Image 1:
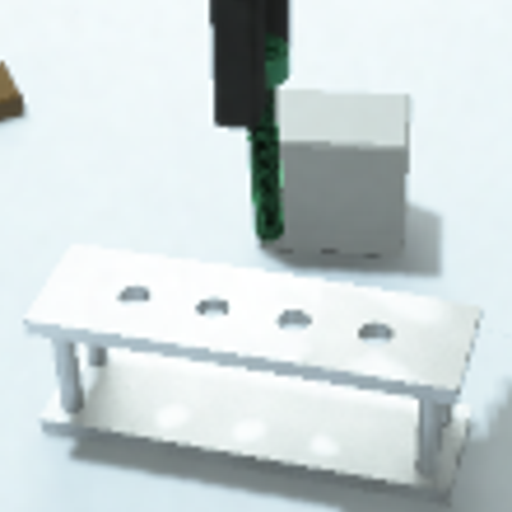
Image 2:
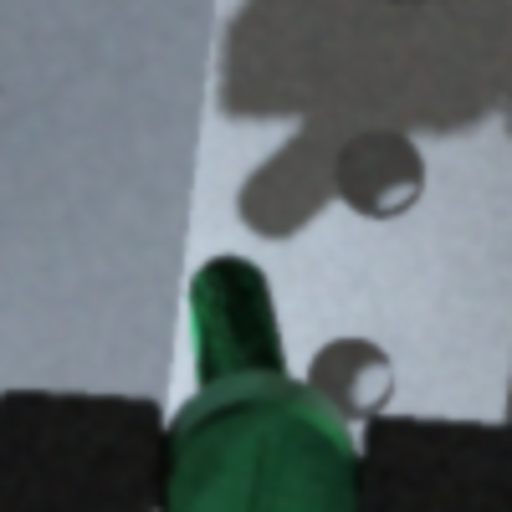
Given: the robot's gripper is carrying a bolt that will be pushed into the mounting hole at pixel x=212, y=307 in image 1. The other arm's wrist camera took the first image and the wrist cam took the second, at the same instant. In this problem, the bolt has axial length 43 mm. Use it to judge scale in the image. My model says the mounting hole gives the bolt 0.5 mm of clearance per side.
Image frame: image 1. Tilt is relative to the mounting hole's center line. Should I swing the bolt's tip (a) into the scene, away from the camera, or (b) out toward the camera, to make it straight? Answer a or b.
b
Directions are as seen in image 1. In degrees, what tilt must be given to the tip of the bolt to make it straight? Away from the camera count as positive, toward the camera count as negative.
-4°
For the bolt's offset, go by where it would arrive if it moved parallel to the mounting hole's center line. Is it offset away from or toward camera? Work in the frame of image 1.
Away
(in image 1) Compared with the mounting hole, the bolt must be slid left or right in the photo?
Left
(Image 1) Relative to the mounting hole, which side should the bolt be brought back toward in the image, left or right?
Left
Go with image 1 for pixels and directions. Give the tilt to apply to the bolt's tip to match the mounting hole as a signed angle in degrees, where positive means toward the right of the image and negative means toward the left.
-2°
